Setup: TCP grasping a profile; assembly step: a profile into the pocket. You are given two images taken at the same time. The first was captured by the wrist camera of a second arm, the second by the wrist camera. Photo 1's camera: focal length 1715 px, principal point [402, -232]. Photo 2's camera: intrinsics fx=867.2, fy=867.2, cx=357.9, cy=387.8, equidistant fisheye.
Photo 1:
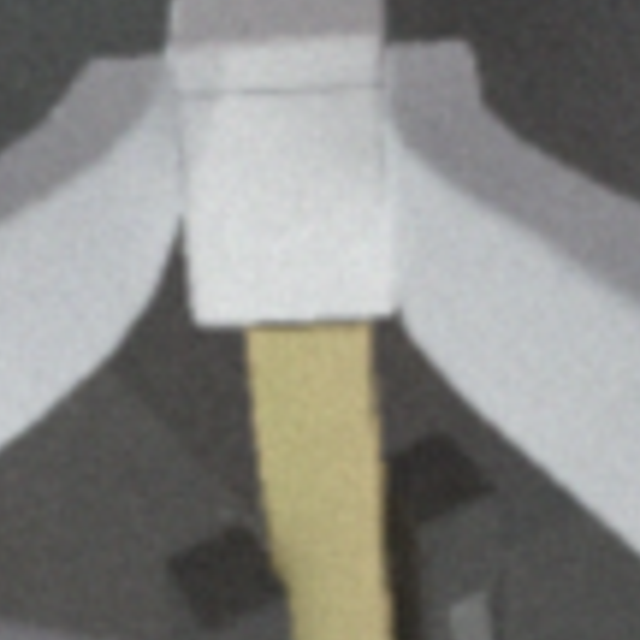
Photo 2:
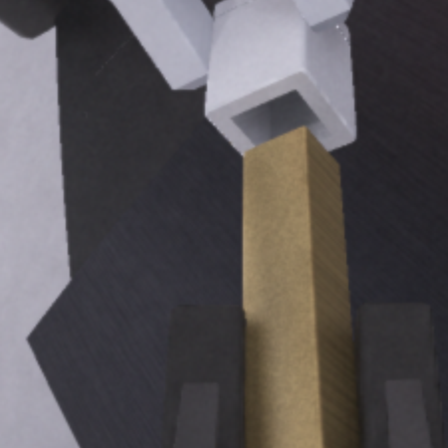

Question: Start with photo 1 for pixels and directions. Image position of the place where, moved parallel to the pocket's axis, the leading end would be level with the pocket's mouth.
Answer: [304, 243]

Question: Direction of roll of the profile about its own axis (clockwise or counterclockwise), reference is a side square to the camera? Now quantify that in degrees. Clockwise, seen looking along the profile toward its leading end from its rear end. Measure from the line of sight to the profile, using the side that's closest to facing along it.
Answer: counterclockwise, 5.7 deg

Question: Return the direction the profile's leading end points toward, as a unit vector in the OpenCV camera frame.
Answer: [-0.05, -0.92, -0.39]

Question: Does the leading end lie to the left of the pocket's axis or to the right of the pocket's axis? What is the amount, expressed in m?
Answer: right, 0.0005 m

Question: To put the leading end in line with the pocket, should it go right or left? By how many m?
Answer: left, 0.0005 m

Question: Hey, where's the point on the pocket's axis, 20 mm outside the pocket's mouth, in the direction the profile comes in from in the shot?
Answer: [314, 448]

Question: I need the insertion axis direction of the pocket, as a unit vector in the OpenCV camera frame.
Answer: [-0.05, -0.93, -0.35]

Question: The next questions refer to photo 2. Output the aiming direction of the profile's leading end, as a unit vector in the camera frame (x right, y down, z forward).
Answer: [-0.07, -0.89, 0.44]

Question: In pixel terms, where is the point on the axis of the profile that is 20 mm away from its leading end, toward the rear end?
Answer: [296, 279]

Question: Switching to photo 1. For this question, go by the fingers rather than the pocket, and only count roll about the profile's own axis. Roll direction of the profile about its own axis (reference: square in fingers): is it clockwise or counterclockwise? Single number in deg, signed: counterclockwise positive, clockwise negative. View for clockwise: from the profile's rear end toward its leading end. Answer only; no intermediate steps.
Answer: +30.2

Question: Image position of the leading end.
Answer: [308, 290]

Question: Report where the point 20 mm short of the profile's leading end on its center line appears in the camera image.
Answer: [323, 468]

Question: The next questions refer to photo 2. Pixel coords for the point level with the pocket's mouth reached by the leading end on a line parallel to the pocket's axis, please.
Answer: [291, 135]

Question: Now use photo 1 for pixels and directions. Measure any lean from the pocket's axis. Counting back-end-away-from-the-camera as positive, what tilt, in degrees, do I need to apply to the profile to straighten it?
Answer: -2.0 degrees

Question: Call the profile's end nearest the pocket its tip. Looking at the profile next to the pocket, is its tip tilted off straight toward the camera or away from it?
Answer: Its tip is tilted off toward the camera.

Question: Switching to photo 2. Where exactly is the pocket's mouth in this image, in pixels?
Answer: [281, 126]

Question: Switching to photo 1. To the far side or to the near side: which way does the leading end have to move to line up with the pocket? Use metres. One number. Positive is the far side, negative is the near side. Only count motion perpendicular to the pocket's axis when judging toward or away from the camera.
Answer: -0.0021

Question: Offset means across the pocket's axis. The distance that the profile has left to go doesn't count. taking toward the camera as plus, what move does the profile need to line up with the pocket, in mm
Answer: +2.1 mm

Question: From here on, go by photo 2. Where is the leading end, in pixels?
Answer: [292, 159]

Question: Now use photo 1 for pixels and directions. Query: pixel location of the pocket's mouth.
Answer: [299, 259]

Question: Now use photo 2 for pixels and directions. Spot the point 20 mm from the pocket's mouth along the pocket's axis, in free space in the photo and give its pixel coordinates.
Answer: [281, 238]
